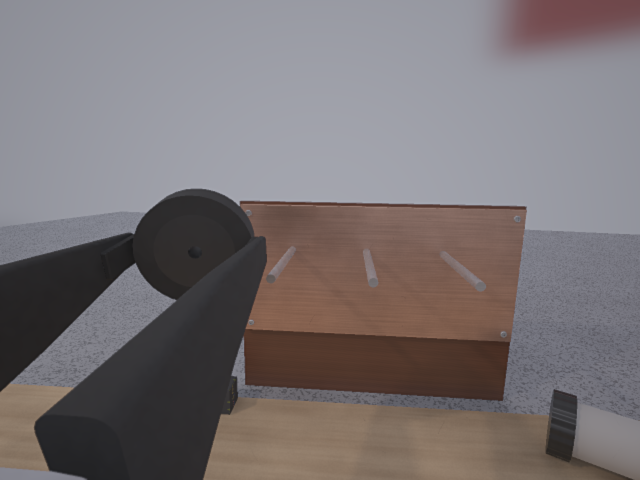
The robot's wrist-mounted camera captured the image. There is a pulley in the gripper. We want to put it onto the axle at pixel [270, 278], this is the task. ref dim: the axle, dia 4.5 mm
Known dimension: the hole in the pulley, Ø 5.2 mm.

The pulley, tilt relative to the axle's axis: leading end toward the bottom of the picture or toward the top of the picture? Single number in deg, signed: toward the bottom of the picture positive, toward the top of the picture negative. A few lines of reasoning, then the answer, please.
Leading end at x=201, y=240
10 mm back along its center line: x=196, y=248
If it were straight, that would be at x=190, y=245
The difference has a component of 4.0 px toward the bottom of the picture
At about 2.47 px/mm, that's 4.0 / 2.47 = 1.6 mm
Its rear end leans asin(1.6 / 10) = 9° that way, so its leading end points toward the top of the picture
Final answer: -9

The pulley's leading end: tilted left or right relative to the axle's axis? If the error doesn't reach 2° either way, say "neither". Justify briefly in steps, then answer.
Leading end at x=201, y=240
10 mm back along its center line: x=196, y=248
If it were straight, that would be at x=190, y=245
The difference has a component of 5.3 px right
At about 2.43 px/mm, that's 5.3 / 2.43 = 2.2 mm
Its rear end leans asin(2.2 / 10) = 13° that way, so its leading end points left
Final answer: left

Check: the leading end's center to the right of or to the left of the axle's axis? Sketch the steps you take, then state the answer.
Leading end at x=201, y=240, axle at x=270, y=278
Gap along the axis ≈ 15.0 mm
Pushed straight on, it lands at x=214, y=234
Its miss has a component of 54.3 px left
Scale that way ≈ 2.09 px/mm
Offset = 54.3 / 2.09 = 26.0 mm
Final answer: left

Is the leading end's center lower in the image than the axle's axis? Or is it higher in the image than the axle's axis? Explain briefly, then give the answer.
Leading end at x=201, y=240, axle at x=270, y=278
Gap along the axis ≈ 15.0 mm
Pushed straight on, it lands at x=214, y=234
Its miss has a component of 43.4 px toward the top of the picture
Scale that way ≈ 2.08 px/mm
Offset = 43.4 / 2.08 = 20.9 mm
Final answer: higher
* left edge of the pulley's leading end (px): x=145, y=243
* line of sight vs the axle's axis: 21°
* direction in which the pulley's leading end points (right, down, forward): [-0.14, -0.34, 0.93]
